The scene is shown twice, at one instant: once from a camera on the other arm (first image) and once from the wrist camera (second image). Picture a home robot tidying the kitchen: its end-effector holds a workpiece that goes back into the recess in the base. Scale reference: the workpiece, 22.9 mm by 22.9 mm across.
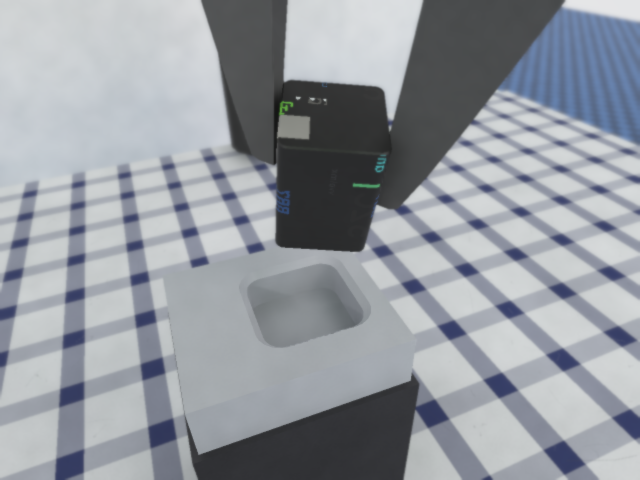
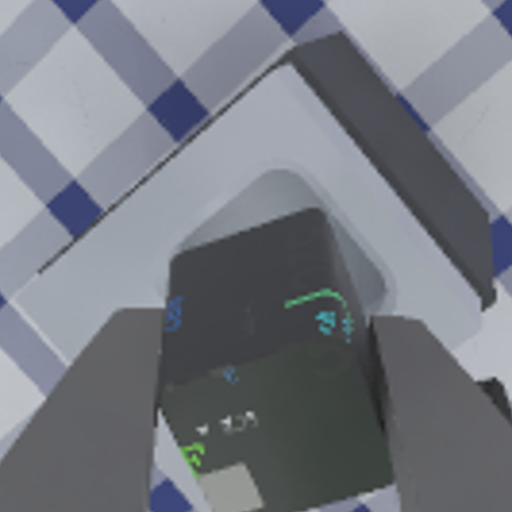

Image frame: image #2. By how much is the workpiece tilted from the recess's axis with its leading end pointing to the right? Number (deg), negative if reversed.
-12
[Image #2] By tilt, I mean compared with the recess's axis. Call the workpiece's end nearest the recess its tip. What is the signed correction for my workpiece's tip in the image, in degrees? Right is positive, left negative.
12°
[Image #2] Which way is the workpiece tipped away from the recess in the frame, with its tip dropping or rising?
rising
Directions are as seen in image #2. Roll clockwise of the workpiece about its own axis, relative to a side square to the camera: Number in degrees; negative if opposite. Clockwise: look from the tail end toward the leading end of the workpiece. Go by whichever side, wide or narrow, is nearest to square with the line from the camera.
-17
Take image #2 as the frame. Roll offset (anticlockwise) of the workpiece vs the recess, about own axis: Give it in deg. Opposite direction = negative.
-21
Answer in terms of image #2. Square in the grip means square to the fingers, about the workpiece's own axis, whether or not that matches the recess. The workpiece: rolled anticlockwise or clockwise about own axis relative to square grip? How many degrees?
Anticlockwise, 23°
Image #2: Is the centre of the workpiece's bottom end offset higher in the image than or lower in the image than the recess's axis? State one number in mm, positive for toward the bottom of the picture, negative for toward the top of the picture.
-5.0
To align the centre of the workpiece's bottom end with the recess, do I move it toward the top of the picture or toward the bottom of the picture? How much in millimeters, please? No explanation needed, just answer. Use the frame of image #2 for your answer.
Down, 5.0 mm
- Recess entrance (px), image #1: (302, 296)
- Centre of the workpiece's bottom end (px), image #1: (320, 216)
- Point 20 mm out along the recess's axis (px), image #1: (299, 241)
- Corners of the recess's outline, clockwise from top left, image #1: (241, 278), (330, 255), (370, 316), (267, 347)
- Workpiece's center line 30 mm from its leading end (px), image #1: (332, 125)
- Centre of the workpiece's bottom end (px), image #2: (271, 298)
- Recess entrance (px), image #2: (271, 283)
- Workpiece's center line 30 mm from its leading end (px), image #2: (279, 423)
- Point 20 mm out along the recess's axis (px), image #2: (248, 318)
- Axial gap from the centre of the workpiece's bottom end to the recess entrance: 26.0 mm
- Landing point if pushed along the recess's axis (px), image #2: (298, 255)
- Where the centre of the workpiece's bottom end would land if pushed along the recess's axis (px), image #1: (322, 288)
